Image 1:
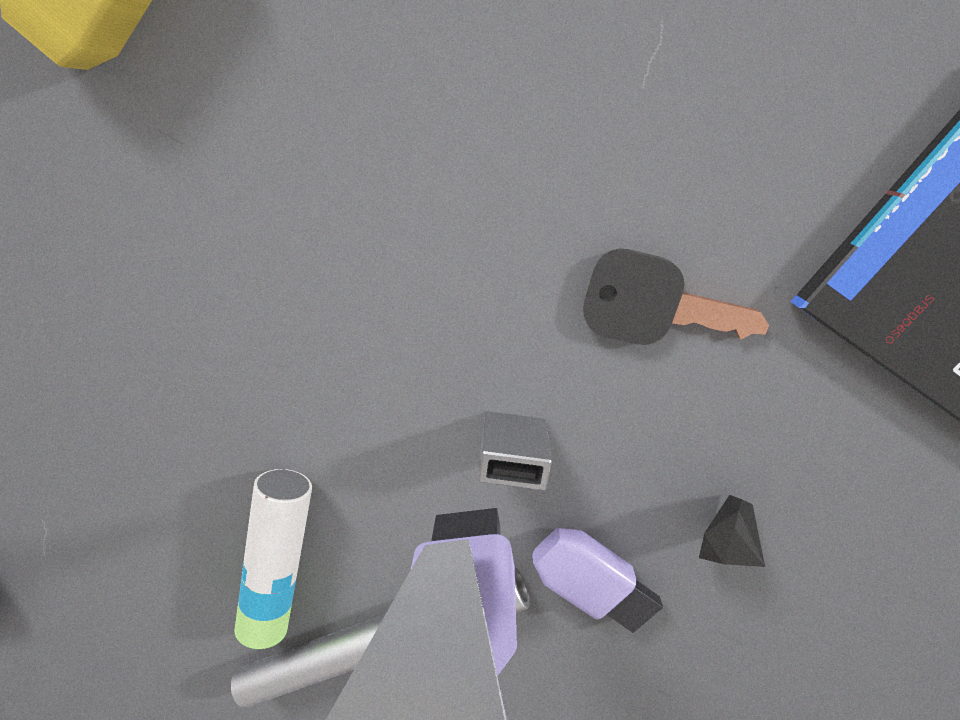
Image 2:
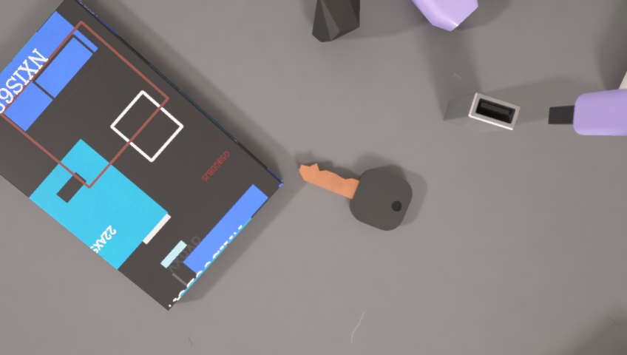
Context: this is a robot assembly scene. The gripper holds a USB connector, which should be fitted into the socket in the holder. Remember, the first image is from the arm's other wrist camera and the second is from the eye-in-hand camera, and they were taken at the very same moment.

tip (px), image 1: (468, 520)
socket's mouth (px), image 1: (514, 472)
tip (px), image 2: (570, 115)
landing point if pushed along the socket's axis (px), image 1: (473, 464)
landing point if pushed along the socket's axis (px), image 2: (522, 121)
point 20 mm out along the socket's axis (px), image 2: (536, 104)

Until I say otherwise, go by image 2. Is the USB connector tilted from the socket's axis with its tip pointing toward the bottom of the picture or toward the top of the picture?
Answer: up

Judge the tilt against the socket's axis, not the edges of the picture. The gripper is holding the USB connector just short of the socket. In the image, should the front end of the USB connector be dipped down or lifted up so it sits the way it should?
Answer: down

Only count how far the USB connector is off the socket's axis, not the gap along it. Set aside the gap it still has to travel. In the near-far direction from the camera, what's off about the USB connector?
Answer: It's too far from the camera.

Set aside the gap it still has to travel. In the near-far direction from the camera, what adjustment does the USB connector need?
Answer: Move it nearer the camera.

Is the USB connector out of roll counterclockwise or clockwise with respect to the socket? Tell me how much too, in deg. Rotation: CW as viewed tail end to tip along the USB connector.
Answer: 16° counterclockwise

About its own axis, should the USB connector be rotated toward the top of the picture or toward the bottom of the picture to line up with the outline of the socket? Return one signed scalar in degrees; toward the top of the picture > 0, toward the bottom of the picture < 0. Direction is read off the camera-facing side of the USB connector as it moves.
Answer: 16
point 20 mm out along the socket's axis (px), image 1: (516, 526)

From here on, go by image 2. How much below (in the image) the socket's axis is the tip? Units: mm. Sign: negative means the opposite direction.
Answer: 4.3

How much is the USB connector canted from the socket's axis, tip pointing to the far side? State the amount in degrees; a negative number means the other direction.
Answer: 1
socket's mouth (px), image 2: (495, 111)
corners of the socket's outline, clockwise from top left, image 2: (479, 97), (515, 109), (511, 124), (474, 112)
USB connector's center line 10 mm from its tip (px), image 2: (600, 114)
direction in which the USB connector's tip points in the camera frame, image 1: [0.03, -0.32, 0.95]

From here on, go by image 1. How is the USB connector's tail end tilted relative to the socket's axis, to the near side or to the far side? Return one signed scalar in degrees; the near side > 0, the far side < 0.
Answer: 3
